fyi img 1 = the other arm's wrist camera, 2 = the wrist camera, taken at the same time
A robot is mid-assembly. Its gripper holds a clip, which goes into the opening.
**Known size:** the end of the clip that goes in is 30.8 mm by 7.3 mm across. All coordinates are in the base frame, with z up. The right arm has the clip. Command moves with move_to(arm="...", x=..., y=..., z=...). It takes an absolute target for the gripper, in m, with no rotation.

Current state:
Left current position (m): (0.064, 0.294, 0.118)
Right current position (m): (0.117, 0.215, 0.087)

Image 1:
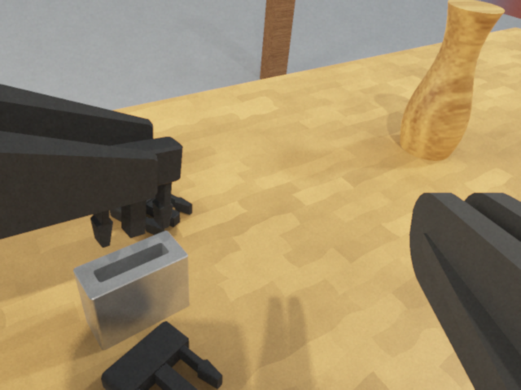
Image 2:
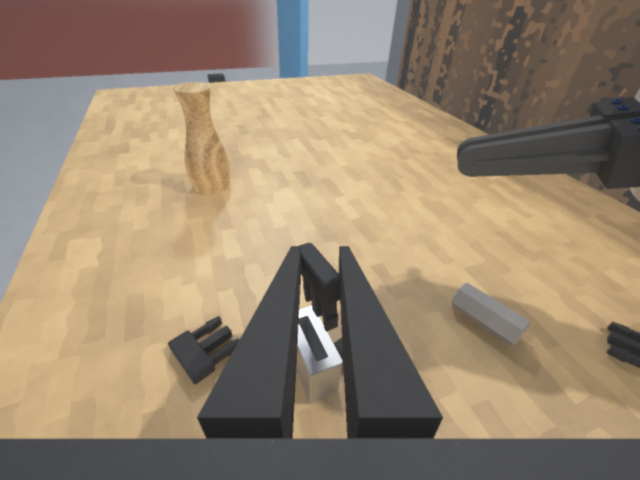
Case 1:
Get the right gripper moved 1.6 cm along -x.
move_to(arm="right", x=0.101, y=0.215, z=0.087)
